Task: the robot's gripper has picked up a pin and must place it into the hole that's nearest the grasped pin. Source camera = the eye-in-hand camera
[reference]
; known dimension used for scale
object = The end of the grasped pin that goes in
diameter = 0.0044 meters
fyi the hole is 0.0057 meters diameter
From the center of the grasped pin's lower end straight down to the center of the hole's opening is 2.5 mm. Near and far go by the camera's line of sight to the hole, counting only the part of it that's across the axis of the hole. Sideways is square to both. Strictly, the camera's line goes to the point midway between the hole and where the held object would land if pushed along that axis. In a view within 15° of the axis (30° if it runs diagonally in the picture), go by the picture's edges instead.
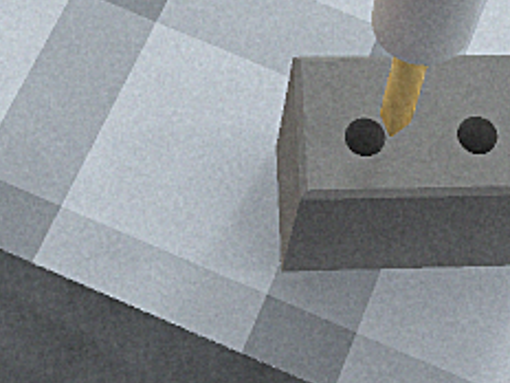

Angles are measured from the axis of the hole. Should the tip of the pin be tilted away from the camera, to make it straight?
Yes
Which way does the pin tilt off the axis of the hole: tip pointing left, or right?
Right
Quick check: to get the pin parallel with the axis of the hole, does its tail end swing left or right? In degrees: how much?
3° right
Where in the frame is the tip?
(391, 134)
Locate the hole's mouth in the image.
(365, 137)
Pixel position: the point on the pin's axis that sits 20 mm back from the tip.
(409, 65)
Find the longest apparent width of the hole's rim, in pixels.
41
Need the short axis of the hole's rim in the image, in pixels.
38
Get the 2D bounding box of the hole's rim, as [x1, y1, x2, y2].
[344, 118, 385, 156]
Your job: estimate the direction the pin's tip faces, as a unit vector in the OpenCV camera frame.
[-0.07, 0.51, 0.86]
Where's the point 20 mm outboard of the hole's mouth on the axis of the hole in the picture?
(384, 81)
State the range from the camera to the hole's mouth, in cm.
19.5 cm
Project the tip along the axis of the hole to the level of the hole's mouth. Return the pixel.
(388, 140)
